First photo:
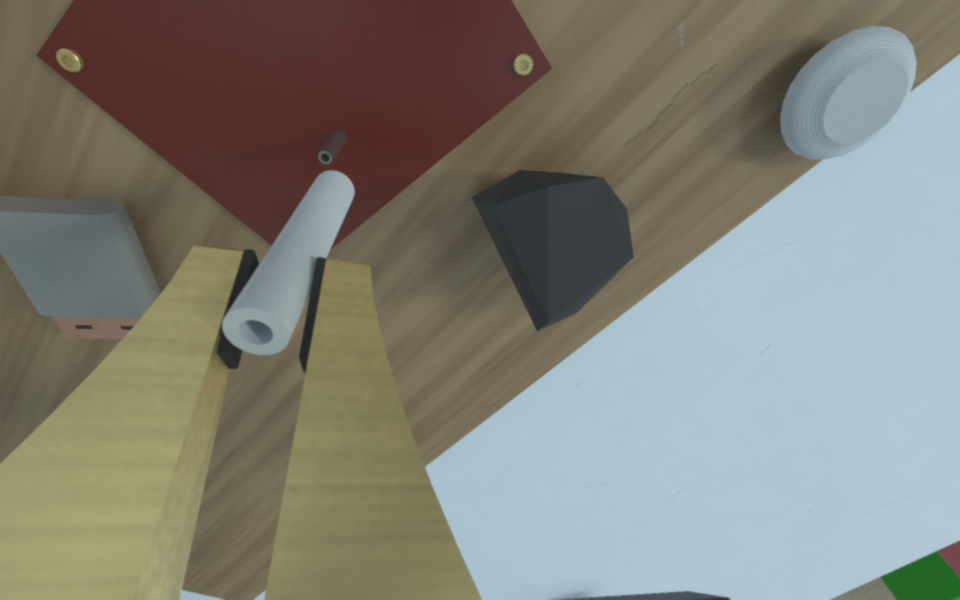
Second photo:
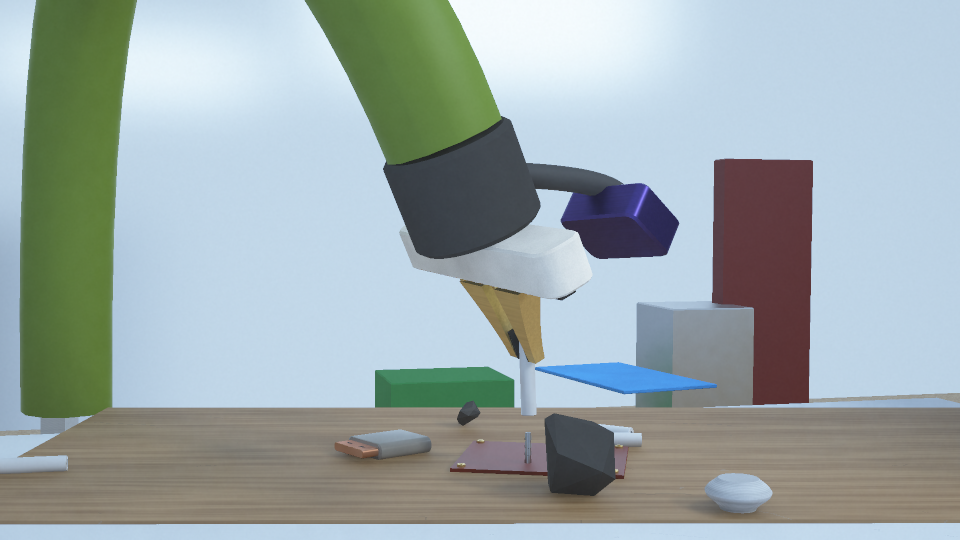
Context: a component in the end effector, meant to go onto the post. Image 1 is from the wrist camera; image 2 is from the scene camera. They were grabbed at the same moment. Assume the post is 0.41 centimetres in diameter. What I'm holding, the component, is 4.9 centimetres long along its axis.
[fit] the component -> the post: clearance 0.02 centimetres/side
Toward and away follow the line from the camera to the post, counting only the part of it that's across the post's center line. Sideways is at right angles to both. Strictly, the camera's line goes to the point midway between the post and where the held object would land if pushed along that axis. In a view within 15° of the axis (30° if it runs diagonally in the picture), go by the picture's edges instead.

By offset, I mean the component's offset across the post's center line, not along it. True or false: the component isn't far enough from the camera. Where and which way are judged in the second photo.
True
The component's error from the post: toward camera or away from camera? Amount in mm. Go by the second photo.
Toward camera, 5 mm.
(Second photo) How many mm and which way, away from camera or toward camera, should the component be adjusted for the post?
5 mm away from the camera.
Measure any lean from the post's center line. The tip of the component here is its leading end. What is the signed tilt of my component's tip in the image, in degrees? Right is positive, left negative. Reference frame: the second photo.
2.2°
